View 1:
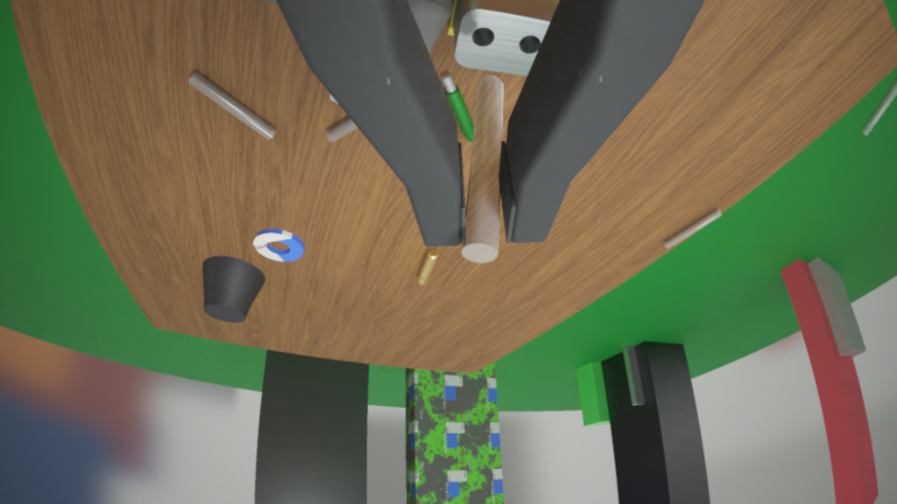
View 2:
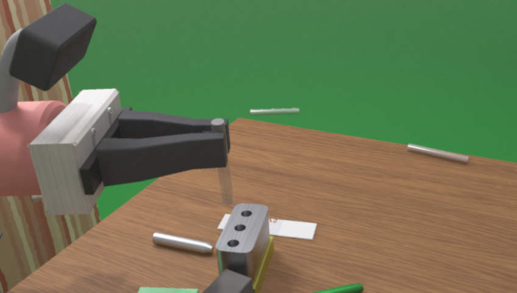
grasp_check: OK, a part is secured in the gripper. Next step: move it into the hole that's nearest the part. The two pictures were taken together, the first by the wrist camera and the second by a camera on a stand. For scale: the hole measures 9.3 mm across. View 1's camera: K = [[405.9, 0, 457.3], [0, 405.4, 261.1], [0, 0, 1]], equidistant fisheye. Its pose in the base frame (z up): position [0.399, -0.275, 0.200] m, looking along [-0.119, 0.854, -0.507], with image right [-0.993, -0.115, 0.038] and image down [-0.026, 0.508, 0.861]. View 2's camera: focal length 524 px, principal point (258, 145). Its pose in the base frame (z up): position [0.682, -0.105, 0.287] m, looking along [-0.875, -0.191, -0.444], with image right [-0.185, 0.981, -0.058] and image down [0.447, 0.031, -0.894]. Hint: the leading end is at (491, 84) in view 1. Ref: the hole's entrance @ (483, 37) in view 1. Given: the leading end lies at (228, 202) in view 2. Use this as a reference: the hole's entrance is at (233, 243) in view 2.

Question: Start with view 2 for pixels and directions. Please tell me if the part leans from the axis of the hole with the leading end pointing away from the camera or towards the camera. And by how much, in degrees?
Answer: Away, 7 deg
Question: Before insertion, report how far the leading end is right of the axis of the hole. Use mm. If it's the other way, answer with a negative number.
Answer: -0.7
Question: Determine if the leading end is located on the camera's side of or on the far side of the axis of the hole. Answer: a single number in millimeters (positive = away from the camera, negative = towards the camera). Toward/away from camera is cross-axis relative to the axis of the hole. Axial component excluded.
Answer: -0.3
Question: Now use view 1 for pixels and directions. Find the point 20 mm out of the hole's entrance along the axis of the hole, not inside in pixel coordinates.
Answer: (487, 61)
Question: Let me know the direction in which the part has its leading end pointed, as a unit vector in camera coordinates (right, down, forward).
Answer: [0.09, -0.86, 0.51]
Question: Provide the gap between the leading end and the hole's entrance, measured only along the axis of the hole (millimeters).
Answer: 36.8 mm
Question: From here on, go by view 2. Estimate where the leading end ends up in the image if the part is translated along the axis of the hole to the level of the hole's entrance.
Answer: (232, 243)
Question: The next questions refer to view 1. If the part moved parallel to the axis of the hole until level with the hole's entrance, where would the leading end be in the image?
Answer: (482, 35)
